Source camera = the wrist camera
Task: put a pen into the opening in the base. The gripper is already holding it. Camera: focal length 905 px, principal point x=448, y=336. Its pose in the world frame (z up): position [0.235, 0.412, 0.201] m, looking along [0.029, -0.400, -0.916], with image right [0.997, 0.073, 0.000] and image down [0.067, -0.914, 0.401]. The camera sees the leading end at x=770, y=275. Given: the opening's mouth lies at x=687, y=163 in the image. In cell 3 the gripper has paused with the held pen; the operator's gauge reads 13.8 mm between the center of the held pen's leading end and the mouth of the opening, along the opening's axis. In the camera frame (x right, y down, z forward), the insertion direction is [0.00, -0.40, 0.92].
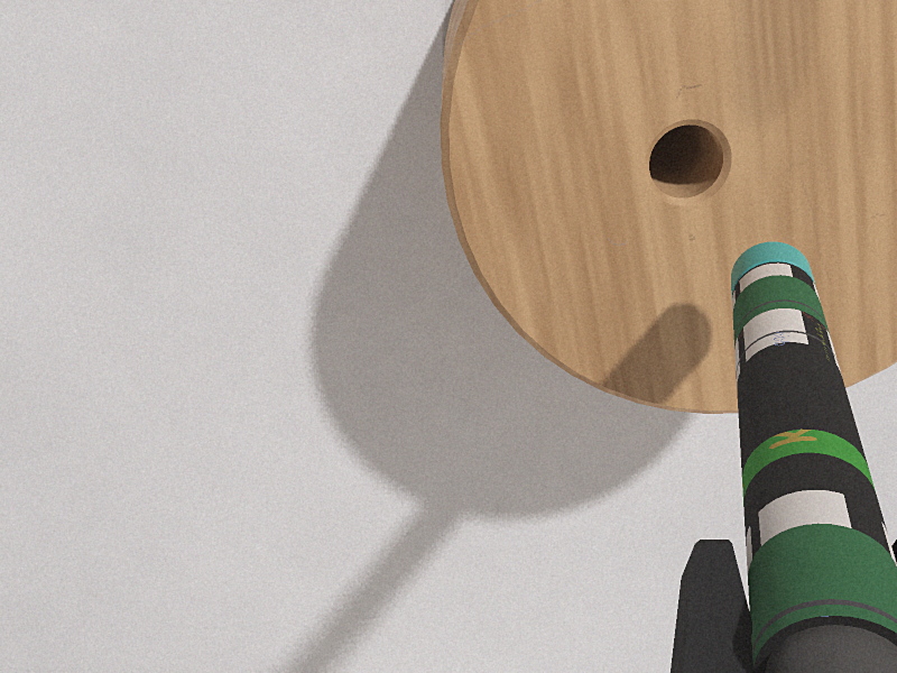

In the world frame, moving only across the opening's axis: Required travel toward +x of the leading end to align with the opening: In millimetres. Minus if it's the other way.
-10.6
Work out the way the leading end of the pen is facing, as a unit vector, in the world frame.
[0.25, 0.03, -0.97]
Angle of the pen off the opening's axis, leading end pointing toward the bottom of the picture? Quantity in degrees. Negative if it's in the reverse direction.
-1
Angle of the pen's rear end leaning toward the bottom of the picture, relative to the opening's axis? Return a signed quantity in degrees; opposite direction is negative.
+1
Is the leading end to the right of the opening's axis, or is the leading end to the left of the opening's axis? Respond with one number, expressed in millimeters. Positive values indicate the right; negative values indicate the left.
+9.7
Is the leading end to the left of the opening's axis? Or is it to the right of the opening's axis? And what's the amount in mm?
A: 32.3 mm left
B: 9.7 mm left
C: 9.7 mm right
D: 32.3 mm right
C
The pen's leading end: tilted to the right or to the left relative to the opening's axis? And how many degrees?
15° right
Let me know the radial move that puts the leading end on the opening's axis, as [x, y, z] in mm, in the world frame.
[-10.6, 12.1, 0.0]
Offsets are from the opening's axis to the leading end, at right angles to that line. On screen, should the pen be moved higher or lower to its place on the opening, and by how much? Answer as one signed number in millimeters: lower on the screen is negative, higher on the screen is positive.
+12.9 mm
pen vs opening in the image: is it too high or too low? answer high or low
low
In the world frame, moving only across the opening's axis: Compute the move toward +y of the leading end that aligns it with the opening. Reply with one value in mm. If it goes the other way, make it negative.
+12.1
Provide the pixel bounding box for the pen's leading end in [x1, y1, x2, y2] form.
[737, 246, 802, 304]
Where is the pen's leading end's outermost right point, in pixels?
x=802, y=278
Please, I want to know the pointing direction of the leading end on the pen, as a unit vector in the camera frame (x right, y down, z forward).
[0.25, -0.40, 0.88]
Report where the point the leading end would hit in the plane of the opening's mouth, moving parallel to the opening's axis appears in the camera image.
x=741, y=245
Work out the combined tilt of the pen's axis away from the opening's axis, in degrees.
15
